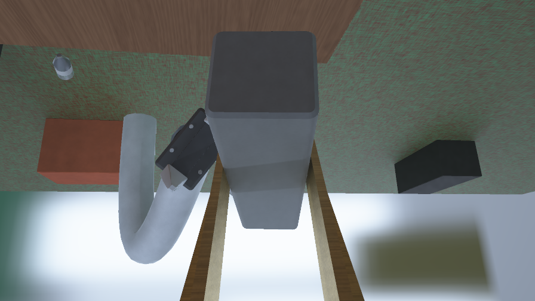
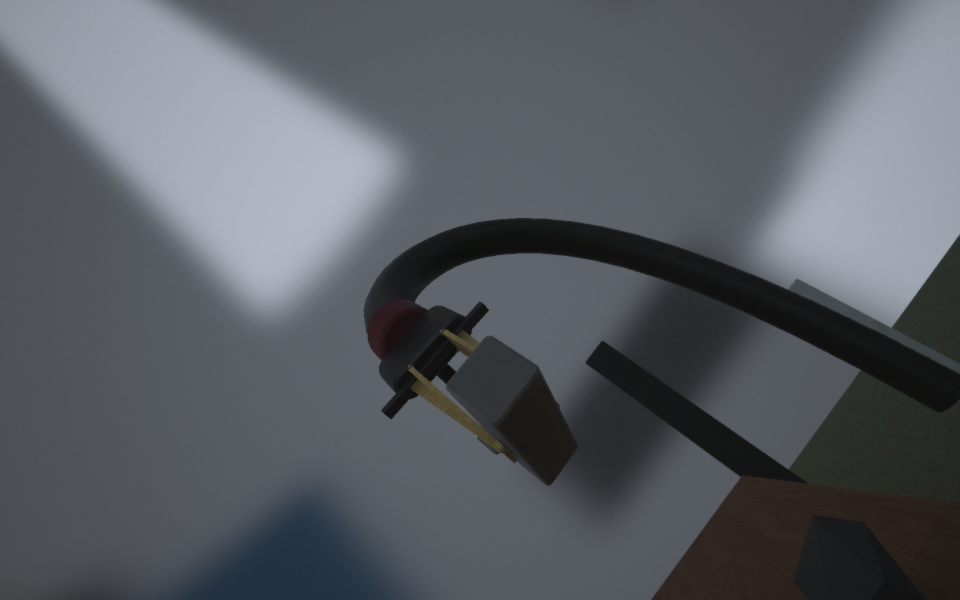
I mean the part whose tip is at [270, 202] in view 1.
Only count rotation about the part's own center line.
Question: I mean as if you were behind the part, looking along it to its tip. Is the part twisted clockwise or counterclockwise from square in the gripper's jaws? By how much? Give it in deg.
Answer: 3 degrees clockwise
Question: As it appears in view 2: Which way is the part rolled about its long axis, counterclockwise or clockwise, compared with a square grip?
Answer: counterclockwise
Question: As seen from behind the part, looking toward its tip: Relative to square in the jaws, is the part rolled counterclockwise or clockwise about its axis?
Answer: clockwise
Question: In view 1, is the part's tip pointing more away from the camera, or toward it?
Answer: away
